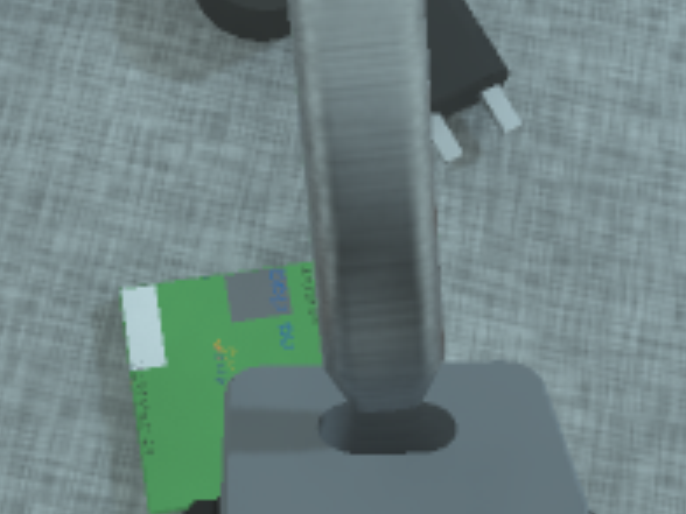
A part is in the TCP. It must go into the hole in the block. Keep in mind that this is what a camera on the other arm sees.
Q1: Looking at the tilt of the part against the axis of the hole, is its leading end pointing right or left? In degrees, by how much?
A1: Right, 6 deg
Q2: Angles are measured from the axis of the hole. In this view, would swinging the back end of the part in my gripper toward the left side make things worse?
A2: Yes
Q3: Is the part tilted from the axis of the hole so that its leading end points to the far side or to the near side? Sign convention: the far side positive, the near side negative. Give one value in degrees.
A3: -8
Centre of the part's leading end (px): (386, 401)
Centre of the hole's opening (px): (386, 426)
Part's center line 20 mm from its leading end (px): (369, 179)
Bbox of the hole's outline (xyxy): [317, 400, 456, 454]
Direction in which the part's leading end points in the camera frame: [0.10, 0.94, 0.33]
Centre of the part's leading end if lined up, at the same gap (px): (388, 395)
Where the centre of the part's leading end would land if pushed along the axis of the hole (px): (385, 431)
